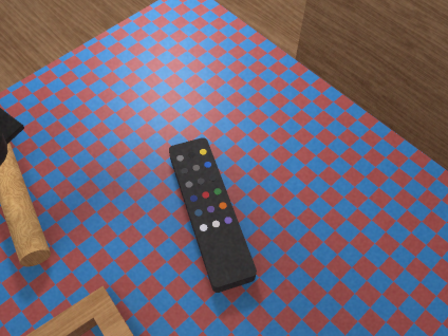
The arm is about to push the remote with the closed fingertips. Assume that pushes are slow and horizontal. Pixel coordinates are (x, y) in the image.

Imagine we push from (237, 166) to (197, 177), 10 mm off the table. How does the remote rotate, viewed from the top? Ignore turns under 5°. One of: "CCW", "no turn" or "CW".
CCW

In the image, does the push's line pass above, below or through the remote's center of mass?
Above it

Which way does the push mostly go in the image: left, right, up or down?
left
